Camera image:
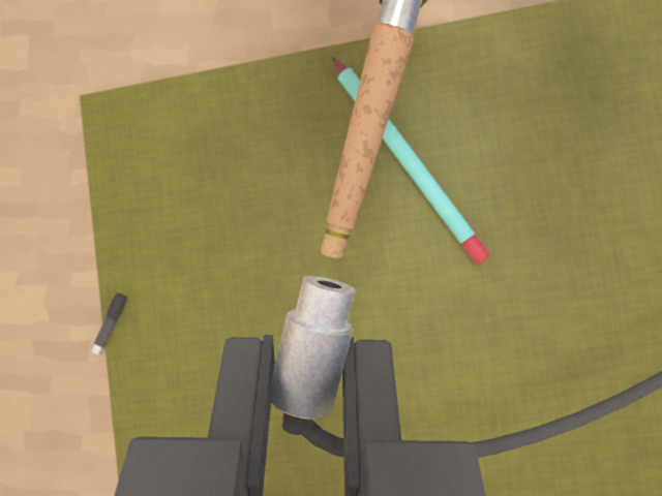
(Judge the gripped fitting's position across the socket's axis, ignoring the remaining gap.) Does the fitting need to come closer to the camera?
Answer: Yes.

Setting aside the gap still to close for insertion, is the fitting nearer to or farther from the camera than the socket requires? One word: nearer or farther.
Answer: farther

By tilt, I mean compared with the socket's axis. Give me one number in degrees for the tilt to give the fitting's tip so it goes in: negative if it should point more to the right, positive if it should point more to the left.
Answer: -2°

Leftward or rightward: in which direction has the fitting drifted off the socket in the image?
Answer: Leftward

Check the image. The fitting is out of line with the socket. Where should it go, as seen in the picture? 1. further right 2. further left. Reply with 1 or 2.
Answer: 1
